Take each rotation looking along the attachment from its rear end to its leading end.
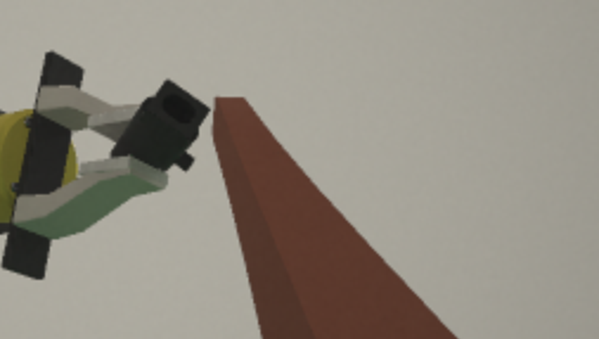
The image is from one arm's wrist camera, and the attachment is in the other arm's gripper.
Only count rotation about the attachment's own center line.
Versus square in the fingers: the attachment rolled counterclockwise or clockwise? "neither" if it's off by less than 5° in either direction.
Counterclockwise
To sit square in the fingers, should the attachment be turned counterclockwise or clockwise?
Clockwise
